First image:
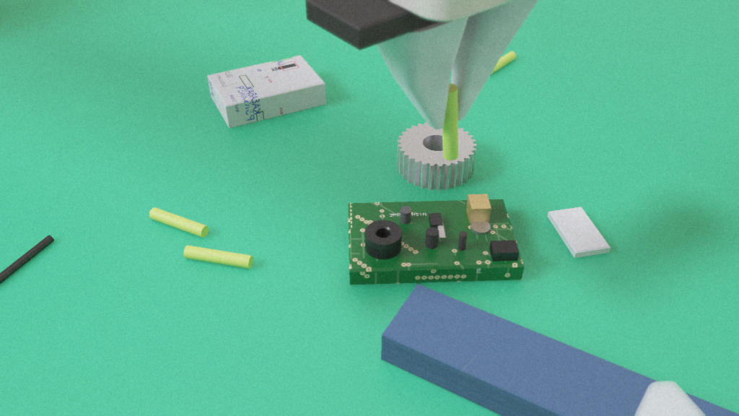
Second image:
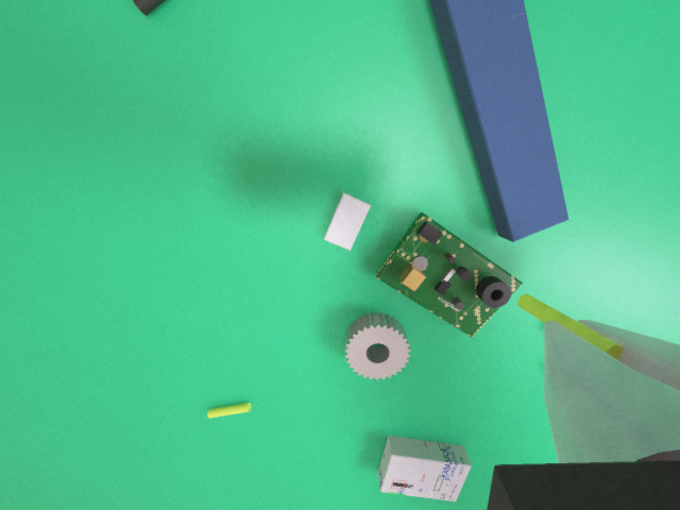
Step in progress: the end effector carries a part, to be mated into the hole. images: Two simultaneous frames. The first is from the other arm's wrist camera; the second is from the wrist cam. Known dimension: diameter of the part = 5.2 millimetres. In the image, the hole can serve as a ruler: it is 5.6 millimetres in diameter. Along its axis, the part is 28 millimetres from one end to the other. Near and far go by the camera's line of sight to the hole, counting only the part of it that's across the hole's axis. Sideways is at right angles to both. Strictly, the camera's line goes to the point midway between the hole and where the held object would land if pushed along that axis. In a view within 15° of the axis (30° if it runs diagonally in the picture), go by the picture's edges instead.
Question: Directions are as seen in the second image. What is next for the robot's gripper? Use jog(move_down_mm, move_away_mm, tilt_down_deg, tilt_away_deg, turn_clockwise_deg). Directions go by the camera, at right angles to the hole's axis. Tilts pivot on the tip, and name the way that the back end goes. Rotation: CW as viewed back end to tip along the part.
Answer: jog(5.1, 22.6, 5, -6, 0)
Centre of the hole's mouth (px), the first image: (383, 232)
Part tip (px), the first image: (450, 155)
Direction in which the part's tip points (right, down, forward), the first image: [0.11, 0.71, 0.70]
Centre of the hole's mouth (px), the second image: (496, 295)
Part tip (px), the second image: (524, 300)
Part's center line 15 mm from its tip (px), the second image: (565, 325)
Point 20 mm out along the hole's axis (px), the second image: (521, 316)
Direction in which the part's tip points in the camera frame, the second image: [-0.13, -0.28, 0.95]
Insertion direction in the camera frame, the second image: [0.00, -0.30, 0.96]
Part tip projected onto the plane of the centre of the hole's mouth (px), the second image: (472, 261)
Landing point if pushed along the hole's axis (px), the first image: (442, 242)
